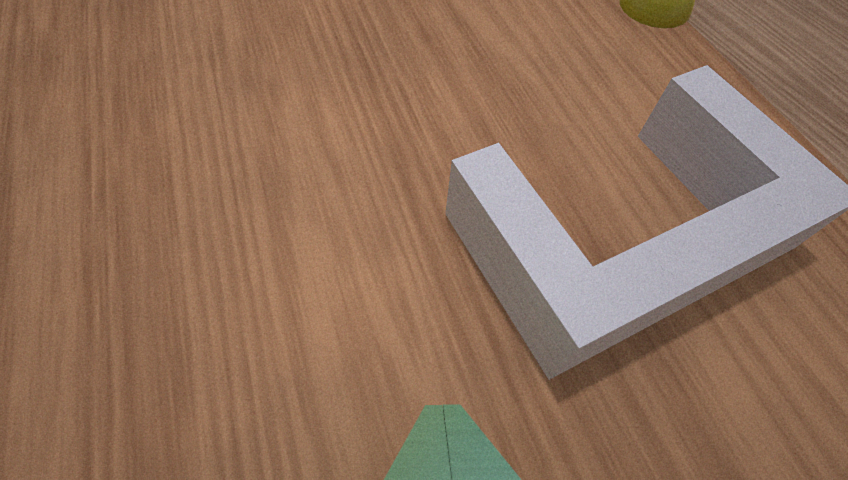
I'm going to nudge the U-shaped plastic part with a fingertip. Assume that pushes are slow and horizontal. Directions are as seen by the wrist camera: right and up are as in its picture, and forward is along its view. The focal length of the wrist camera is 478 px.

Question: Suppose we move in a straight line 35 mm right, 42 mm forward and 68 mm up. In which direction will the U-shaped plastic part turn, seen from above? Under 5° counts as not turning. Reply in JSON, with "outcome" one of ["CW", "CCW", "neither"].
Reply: {"outcome": "CW"}
